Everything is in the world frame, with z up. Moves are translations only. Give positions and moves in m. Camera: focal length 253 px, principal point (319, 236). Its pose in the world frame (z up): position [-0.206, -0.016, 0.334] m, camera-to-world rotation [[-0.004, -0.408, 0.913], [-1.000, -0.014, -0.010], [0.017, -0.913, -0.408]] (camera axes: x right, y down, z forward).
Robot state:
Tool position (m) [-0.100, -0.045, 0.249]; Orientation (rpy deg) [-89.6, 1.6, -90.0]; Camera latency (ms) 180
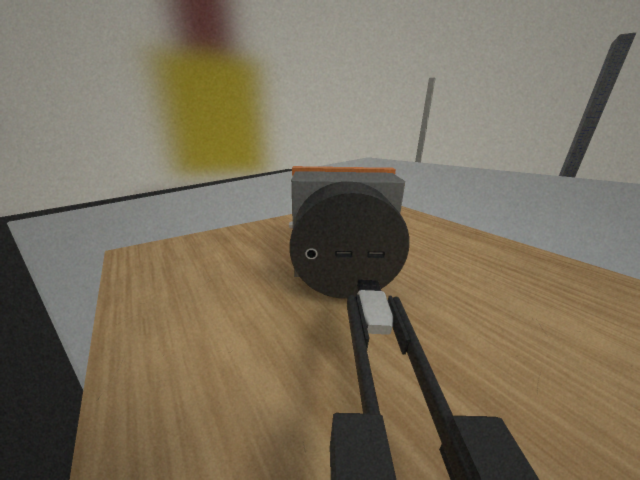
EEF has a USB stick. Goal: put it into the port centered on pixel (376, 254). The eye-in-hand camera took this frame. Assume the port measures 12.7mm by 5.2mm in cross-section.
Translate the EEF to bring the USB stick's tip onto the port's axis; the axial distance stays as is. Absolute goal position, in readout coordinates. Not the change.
[-0.100, -0.058, 0.249]
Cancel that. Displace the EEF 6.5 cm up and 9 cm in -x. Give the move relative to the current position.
[-0.090, 0.000, 0.065]
